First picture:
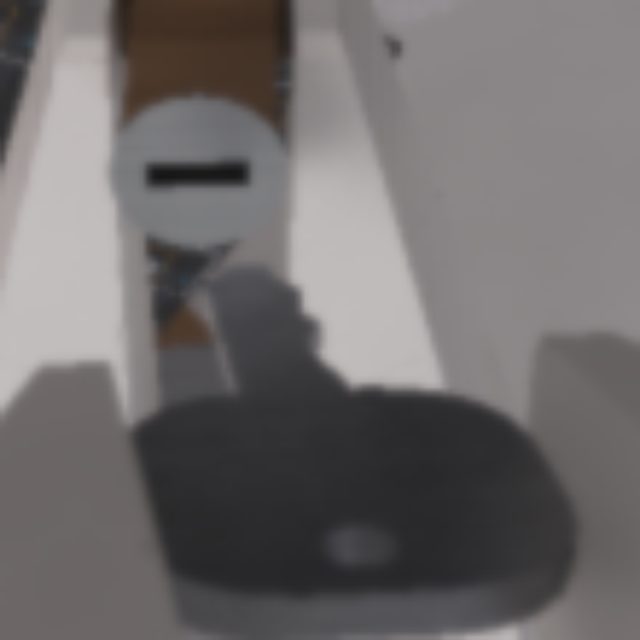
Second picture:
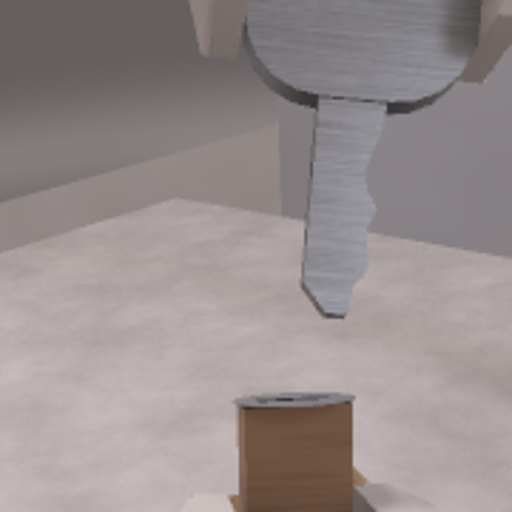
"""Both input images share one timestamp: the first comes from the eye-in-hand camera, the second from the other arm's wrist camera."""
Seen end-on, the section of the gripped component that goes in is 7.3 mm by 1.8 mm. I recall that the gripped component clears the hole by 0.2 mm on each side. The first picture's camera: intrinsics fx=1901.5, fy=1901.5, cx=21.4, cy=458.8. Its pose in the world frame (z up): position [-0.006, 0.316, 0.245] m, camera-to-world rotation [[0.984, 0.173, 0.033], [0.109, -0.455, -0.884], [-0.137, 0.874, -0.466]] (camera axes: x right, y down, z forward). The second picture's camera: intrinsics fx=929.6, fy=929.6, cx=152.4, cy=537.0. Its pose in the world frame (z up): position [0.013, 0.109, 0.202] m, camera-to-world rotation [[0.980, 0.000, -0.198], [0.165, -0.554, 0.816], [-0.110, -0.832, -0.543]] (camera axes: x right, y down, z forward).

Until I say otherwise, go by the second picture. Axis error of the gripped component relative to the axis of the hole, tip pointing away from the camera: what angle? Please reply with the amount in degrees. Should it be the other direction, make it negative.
-17
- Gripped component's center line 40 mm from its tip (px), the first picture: (355, 557)
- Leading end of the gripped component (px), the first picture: (249, 276)
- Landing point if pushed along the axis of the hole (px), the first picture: (250, 205)
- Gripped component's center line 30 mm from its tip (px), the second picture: (359, 28)
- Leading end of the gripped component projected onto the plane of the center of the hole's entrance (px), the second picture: (334, 400)
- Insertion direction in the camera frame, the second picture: [0.05, 0.97, 0.25]
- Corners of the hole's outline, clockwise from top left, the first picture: (144, 161), (250, 160), (250, 186), (145, 187)
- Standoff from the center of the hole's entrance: 9 mm
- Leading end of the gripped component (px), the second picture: (334, 316)
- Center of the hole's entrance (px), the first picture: (197, 174)
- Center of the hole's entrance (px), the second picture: (293, 399)
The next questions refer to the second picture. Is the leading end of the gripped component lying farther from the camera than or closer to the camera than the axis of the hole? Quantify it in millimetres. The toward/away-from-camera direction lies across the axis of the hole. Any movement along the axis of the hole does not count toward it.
Closer, 2 mm
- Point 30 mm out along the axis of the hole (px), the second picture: (289, 98)
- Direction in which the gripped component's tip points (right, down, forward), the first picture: [-0.03, -0.46, 0.89]
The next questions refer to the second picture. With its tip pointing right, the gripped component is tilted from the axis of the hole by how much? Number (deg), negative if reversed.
-5
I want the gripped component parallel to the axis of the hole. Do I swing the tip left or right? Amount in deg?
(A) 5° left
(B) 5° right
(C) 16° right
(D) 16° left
B
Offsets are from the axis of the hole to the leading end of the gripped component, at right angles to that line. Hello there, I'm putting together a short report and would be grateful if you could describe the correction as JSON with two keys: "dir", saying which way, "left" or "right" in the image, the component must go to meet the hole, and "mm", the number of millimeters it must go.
{"dir": "left", "mm": 4}
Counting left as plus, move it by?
4 mm
